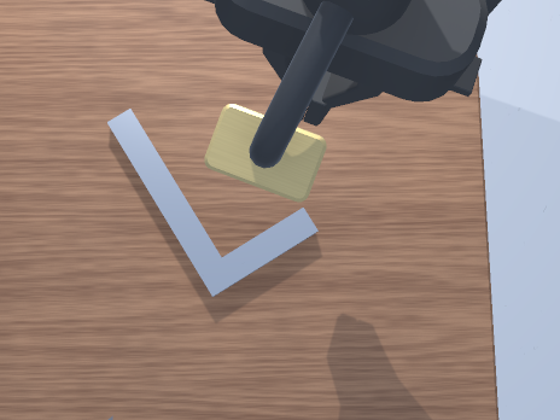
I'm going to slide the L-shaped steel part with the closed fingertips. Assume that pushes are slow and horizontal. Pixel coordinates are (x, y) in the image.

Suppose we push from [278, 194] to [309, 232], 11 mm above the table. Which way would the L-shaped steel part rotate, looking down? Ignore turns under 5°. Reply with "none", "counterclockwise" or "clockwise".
clockwise
